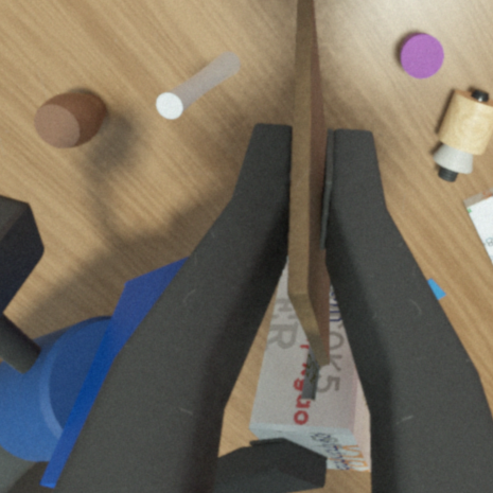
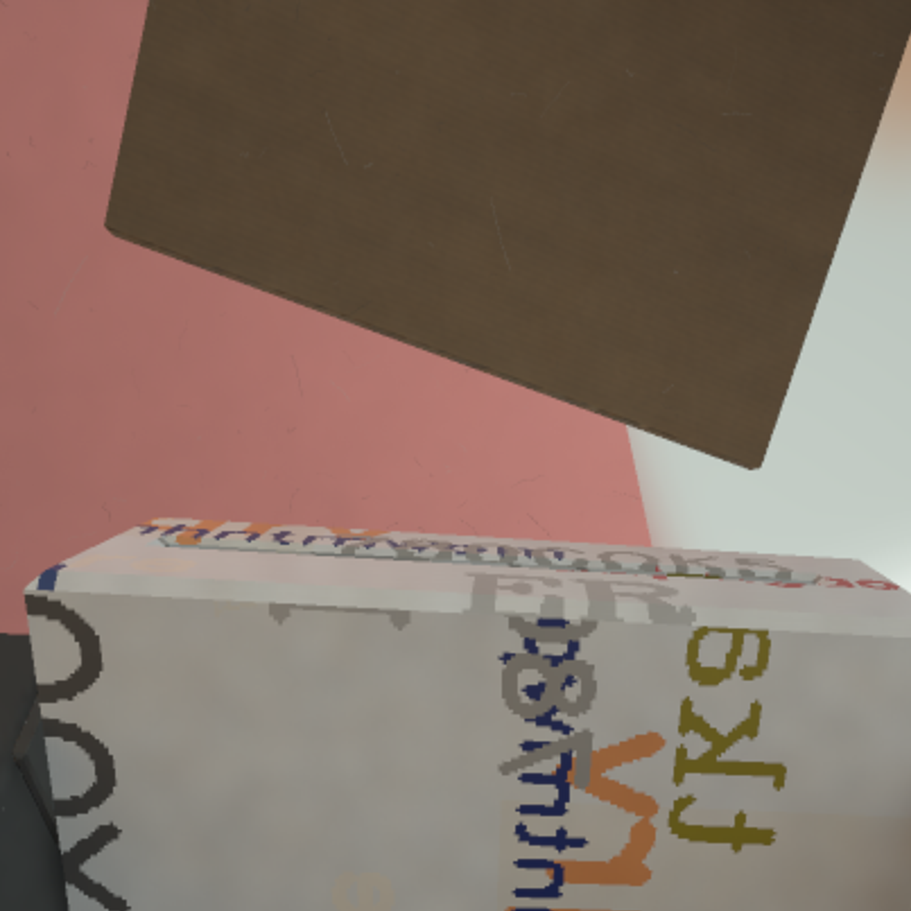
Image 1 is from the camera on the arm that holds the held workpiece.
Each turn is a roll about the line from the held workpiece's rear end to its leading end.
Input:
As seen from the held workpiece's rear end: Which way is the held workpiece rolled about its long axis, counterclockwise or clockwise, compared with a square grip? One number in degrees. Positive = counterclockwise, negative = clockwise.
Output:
2
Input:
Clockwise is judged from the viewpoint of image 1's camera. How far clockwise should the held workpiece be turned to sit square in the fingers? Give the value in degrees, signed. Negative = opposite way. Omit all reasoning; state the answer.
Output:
2
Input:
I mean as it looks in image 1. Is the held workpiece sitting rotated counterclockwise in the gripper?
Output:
yes
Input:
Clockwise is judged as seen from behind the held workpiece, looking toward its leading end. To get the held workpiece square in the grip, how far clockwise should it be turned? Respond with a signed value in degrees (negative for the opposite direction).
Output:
2
